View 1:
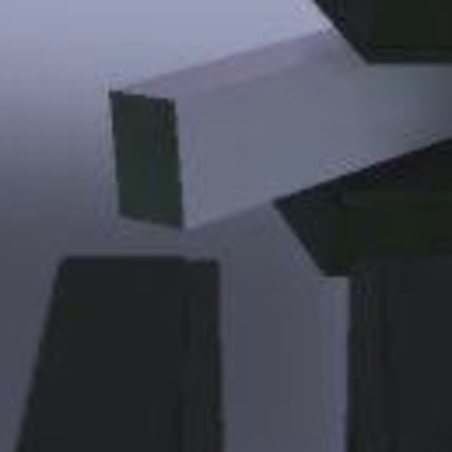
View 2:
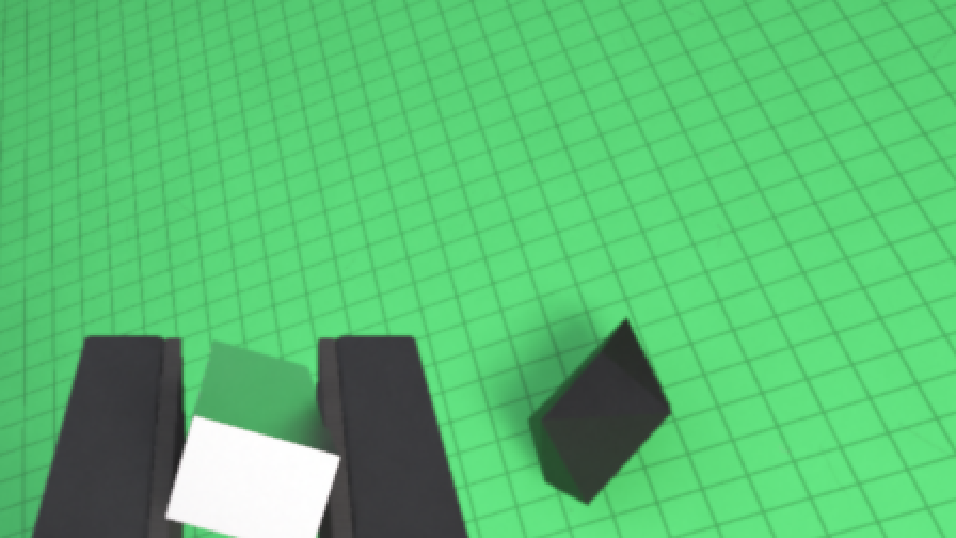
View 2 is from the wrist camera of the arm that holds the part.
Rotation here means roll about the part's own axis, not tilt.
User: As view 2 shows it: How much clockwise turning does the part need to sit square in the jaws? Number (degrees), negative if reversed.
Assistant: -16
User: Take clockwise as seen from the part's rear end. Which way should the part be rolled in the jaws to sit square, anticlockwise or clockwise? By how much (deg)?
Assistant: Anticlockwise, 16°
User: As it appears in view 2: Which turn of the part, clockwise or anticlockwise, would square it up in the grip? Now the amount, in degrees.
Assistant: Anticlockwise, 16°
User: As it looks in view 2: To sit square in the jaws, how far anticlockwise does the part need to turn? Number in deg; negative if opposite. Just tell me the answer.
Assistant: 16
